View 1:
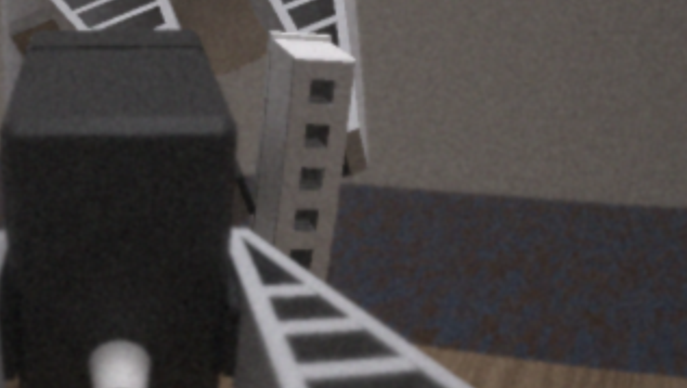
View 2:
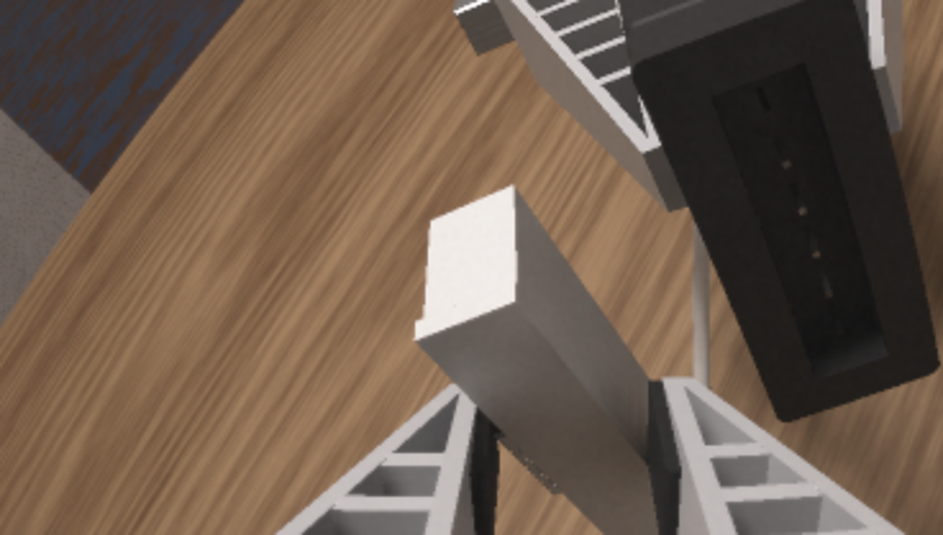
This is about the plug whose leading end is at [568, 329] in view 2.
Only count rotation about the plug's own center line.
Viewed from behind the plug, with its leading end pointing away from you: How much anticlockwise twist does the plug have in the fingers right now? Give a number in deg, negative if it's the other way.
25.5
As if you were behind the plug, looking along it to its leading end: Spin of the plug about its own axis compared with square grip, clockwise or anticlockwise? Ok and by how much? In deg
anticlockwise, 25.5°
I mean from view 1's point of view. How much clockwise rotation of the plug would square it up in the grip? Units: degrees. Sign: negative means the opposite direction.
-25.5
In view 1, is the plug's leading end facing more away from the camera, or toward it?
toward
